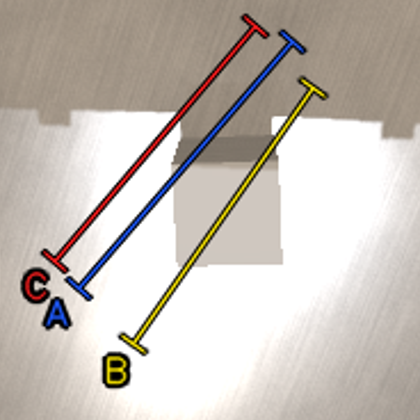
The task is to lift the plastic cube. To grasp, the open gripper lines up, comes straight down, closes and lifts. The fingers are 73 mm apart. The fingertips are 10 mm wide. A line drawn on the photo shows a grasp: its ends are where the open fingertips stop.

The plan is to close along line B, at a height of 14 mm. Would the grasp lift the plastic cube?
Yes
